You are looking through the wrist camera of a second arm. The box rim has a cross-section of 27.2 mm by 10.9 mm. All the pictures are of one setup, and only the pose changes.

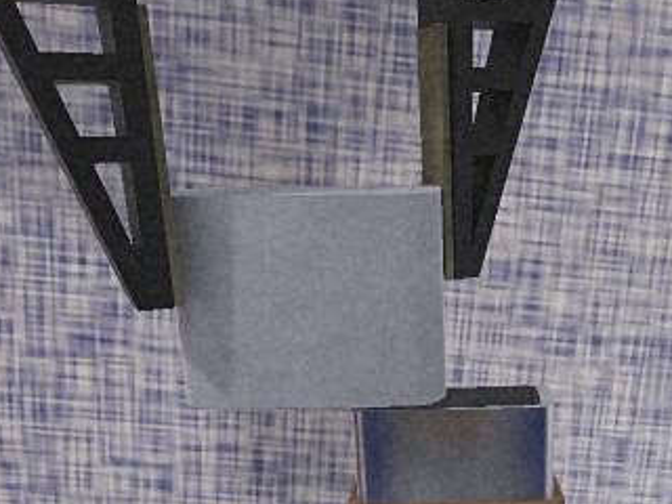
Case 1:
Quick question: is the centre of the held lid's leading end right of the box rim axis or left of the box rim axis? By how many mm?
Left, 17.4 mm
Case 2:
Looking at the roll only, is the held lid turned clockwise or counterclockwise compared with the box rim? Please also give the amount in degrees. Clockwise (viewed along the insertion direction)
Clockwise, 1 degree
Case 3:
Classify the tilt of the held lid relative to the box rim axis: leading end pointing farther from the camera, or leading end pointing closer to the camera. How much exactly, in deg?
0 degrees
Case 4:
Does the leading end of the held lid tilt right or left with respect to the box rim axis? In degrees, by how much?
0 degrees

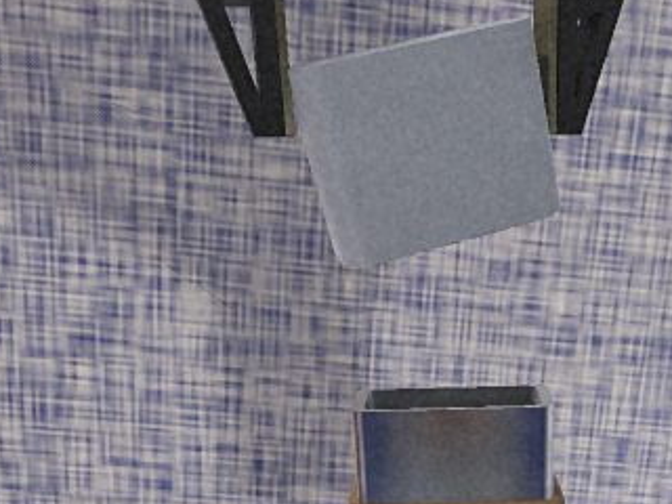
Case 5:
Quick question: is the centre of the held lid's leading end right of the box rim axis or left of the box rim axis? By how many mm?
Left, 0.1 mm
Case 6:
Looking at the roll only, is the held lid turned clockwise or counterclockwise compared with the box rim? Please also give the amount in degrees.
Counterclockwise, 14 degrees
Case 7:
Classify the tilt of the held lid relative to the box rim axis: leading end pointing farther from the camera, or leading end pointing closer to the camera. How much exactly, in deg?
Farther, 8 degrees
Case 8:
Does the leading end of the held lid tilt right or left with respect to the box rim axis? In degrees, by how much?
Right, 11 degrees

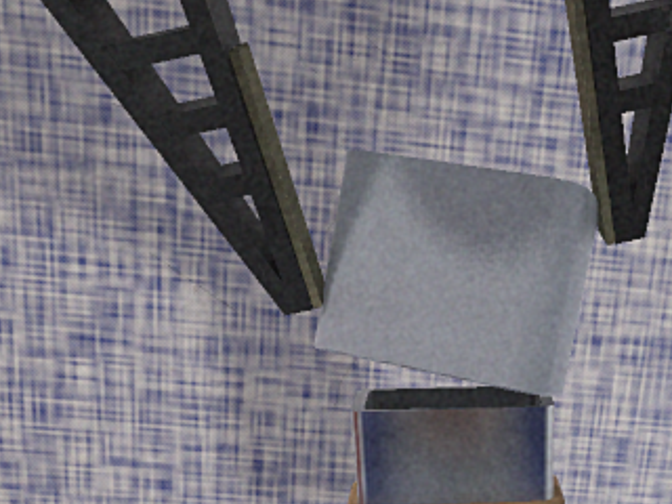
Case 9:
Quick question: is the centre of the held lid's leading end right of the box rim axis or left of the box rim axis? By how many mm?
Left, 1.8 mm
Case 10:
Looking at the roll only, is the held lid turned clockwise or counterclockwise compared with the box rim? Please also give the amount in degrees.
Clockwise, 22 degrees
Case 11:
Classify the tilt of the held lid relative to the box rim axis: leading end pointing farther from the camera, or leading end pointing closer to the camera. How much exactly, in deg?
Closer, 12 degrees
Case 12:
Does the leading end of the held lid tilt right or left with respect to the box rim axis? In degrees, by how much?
Left, 12 degrees

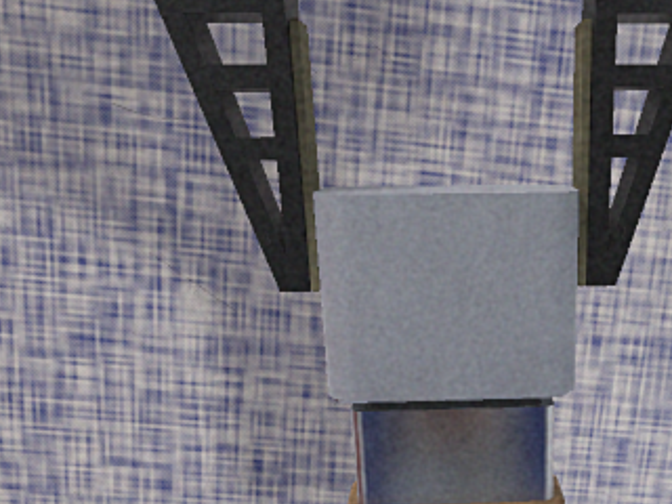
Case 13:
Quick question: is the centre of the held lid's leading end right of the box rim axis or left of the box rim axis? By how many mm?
0.0 mm
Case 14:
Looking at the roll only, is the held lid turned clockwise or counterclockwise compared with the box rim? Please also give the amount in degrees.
0 degrees
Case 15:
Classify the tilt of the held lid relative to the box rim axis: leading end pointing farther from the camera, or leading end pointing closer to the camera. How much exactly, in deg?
0 degrees
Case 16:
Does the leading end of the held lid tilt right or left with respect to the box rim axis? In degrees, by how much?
0 degrees

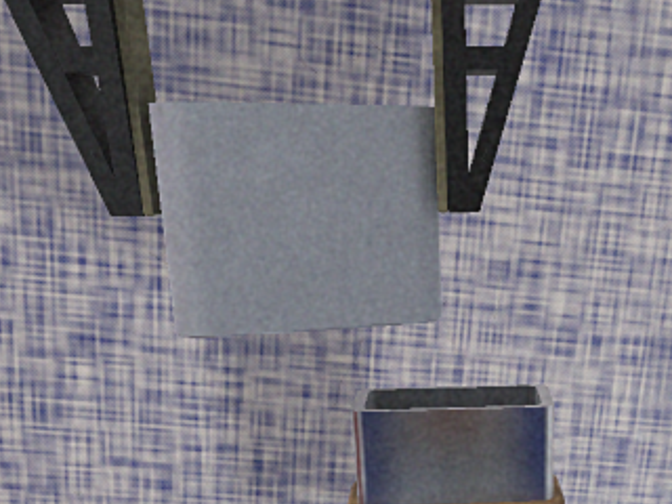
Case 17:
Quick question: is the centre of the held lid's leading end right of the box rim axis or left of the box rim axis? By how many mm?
Left, 18.2 mm
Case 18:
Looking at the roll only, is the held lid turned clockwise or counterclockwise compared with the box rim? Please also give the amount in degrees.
Counterclockwise, 16 degrees
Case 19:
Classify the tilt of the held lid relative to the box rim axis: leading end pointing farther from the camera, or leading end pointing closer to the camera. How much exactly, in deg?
Closer, 3 degrees

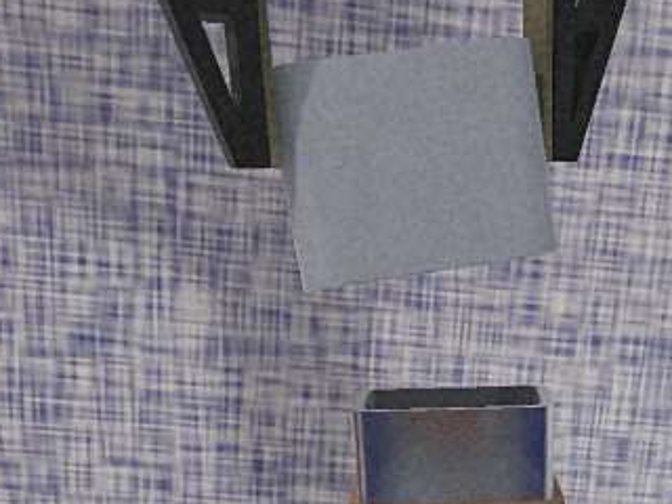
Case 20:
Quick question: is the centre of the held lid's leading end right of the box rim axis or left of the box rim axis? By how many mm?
Left, 2.4 mm
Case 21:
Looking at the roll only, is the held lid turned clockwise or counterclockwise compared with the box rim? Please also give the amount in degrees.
Counterclockwise, 5 degrees
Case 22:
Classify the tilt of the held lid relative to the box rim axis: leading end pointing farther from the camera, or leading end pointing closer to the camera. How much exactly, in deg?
Closer, 8 degrees
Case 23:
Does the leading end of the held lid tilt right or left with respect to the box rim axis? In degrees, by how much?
Right, 8 degrees

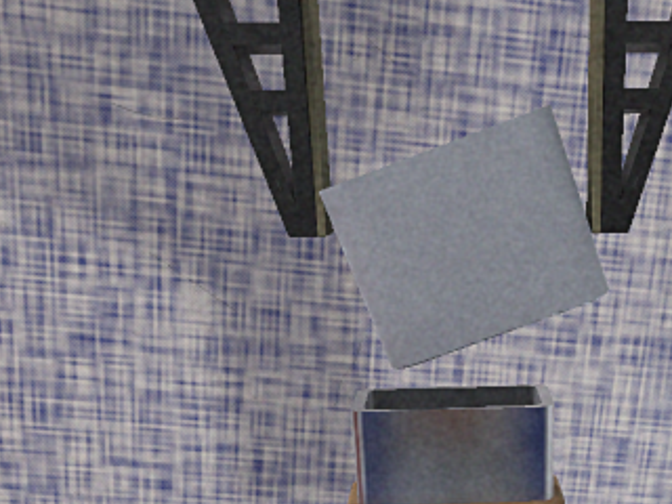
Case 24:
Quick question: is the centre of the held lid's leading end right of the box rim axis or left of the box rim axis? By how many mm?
Right, 6.7 mm
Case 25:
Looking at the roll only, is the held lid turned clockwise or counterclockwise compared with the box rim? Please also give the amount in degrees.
Clockwise, 2 degrees
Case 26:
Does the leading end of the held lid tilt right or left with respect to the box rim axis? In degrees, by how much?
Right, 19 degrees

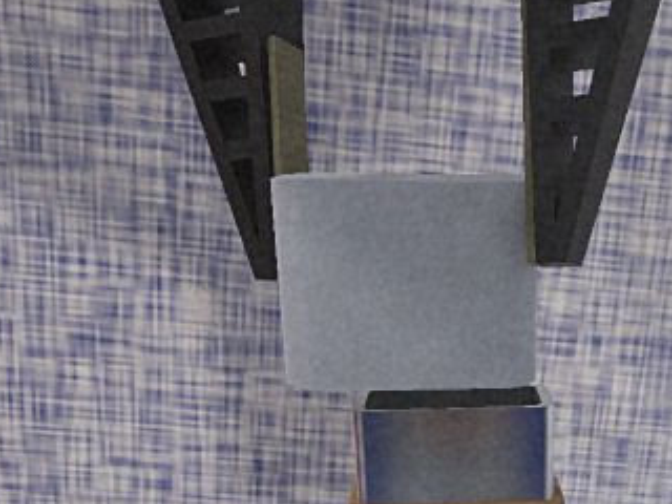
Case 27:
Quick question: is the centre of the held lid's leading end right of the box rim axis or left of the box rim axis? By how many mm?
Left, 5.3 mm
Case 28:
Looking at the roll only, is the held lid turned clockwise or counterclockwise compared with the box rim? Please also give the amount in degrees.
Counterclockwise, 1 degree
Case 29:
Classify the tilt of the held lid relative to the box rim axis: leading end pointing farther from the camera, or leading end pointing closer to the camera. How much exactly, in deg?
0 degrees
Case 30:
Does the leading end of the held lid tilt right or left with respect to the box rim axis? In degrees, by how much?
Left, 1 degree
